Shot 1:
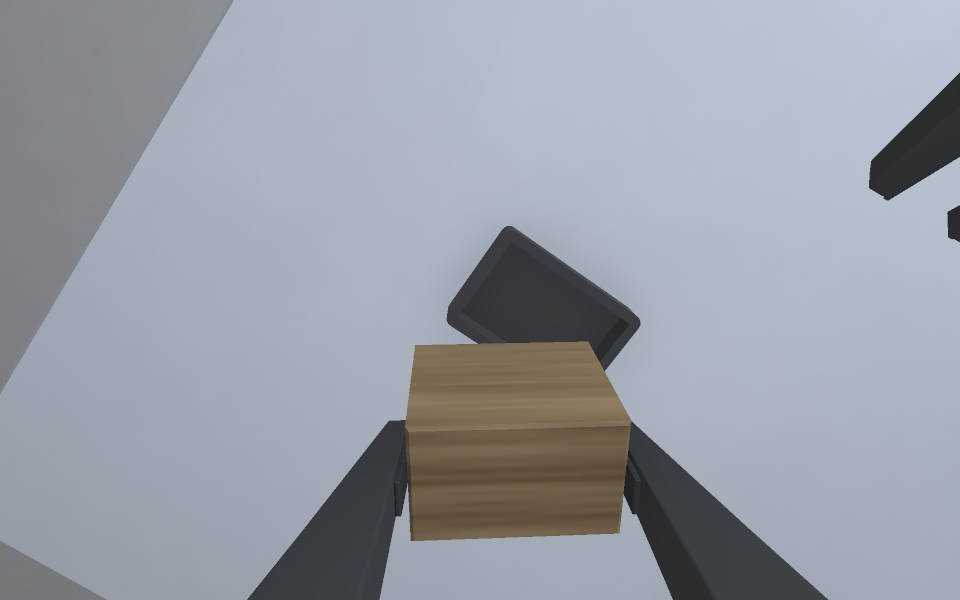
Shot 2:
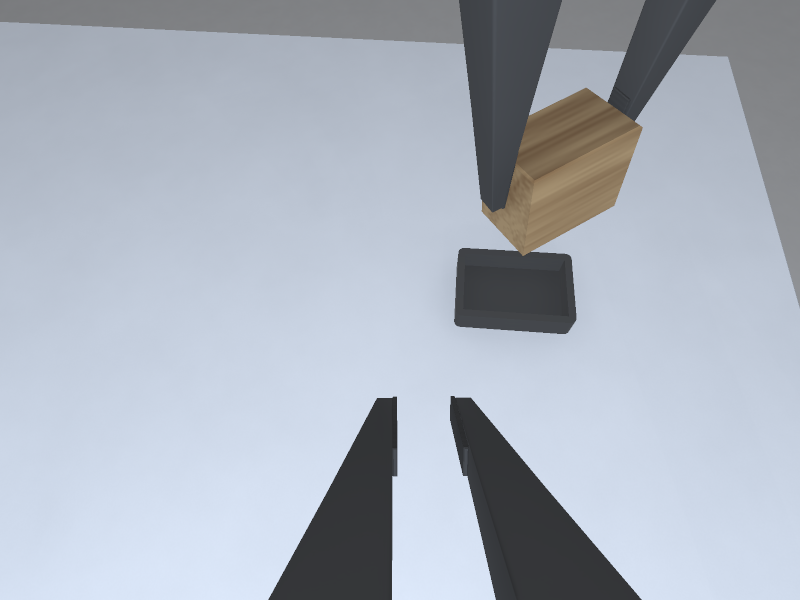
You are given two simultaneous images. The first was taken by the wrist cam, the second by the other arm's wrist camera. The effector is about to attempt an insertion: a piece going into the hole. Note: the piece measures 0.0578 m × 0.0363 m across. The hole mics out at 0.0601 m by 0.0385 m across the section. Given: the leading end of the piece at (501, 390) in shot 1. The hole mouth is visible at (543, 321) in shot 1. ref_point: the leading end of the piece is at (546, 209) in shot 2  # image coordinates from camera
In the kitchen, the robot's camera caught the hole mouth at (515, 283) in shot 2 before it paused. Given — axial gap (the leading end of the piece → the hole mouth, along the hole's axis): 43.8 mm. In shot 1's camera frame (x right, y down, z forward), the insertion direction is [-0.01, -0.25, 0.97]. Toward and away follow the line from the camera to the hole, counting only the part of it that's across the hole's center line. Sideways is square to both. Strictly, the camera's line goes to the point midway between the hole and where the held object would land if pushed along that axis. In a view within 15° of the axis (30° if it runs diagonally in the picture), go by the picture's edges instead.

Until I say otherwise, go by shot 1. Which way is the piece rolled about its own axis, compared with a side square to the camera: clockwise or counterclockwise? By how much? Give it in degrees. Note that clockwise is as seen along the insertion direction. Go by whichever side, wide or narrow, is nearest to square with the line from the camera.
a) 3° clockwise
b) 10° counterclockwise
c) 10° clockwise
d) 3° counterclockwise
c
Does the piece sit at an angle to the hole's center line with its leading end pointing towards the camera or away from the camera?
Towards
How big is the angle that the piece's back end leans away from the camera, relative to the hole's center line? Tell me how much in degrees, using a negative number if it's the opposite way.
6
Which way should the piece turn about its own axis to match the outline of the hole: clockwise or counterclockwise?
Clockwise
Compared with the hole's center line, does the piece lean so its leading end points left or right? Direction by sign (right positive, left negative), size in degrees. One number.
-1
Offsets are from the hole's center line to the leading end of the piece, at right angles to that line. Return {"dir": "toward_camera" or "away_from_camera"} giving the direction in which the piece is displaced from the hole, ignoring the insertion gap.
{"dir": "away_from_camera"}
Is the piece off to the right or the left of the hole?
It's off to the left.
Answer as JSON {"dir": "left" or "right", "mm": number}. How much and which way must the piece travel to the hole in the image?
{"dir": "right", "mm": 22}
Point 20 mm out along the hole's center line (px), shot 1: (550, 336)
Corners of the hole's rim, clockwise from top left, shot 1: (511, 241), (629, 323), (573, 395), (457, 318)
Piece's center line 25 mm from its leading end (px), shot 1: (508, 430)
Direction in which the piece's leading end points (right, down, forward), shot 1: [-0.05, -0.35, 0.94]
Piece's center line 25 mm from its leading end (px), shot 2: (553, 174)
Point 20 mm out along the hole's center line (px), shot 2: (521, 265)
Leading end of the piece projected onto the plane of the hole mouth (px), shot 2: (529, 255)
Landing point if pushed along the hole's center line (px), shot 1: (496, 348)
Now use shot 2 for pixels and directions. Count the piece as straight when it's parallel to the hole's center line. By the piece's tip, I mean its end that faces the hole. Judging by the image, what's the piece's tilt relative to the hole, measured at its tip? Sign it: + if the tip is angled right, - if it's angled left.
6°
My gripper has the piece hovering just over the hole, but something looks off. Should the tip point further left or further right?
Further left.
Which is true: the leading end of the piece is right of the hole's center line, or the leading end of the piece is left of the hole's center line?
Right
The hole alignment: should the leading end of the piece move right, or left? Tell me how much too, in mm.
3 mm left
